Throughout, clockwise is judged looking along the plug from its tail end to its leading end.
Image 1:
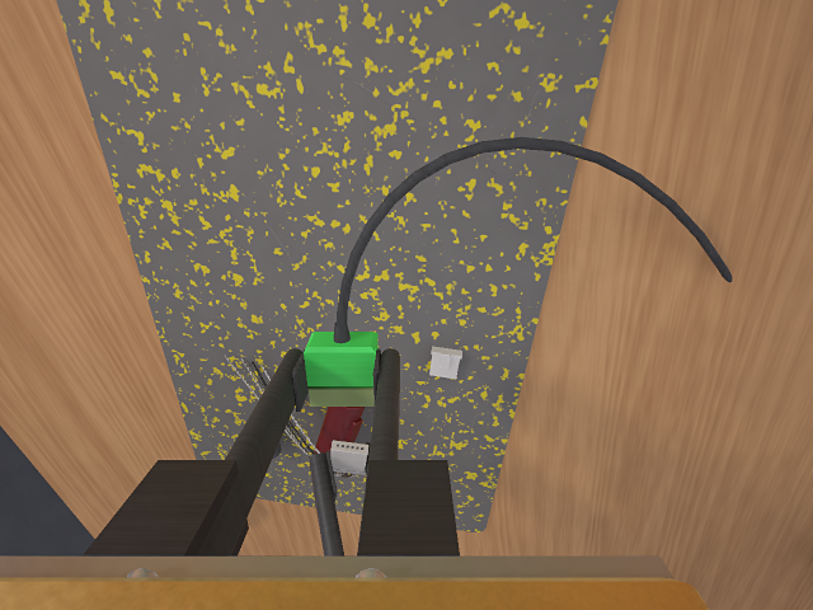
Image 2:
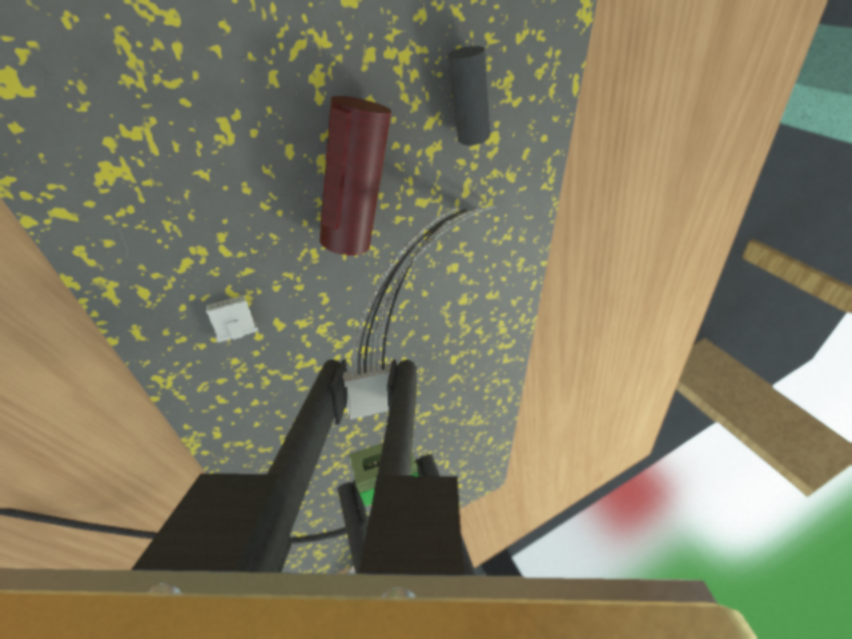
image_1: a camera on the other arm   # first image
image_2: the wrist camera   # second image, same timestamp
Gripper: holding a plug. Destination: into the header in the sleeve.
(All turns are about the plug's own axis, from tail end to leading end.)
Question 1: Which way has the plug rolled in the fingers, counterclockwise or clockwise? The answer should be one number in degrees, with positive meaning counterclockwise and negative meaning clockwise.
21
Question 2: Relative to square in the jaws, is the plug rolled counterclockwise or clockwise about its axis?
Counterclockwise
